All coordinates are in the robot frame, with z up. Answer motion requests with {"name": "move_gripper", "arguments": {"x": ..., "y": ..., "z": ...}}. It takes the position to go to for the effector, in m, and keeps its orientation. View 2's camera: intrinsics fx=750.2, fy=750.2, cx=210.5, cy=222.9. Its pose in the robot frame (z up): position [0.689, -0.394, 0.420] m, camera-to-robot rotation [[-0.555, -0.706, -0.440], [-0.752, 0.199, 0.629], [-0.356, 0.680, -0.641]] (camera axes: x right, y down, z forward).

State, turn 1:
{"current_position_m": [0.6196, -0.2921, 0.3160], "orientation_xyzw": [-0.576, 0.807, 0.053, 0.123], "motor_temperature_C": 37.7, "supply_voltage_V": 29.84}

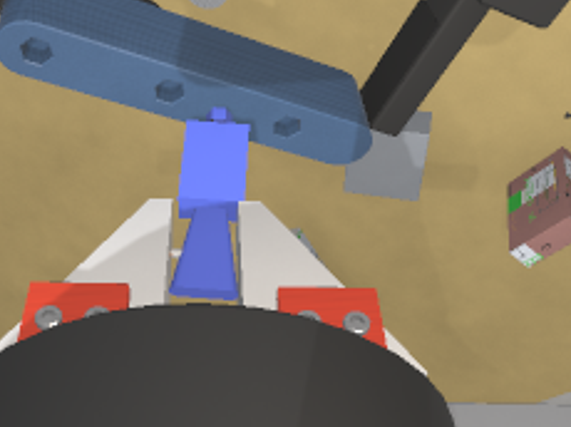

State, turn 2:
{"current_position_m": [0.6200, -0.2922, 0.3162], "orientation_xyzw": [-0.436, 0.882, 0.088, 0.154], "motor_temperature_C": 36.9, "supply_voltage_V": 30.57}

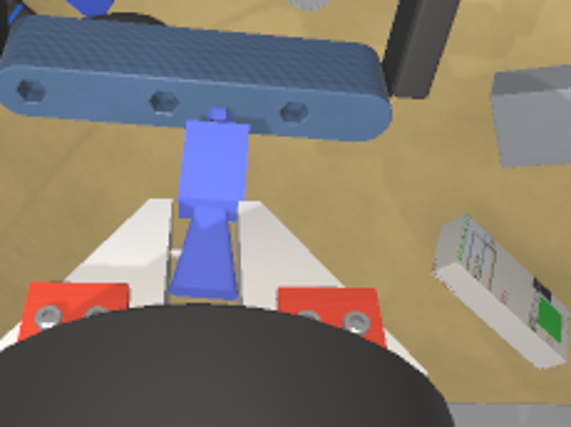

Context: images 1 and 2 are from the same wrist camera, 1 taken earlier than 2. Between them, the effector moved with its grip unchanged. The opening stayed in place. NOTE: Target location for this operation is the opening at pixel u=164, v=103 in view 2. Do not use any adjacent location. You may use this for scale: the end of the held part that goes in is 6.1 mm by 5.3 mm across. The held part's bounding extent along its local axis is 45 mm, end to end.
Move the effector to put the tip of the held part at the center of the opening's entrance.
{"name": "move_gripper", "arguments": {"x": 0.6292, "y": -0.2839, "z": 0.3199}}

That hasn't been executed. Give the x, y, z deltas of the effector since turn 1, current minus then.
[0.0004, -0.0001, 0.0002]

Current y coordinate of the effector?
-0.2922 m
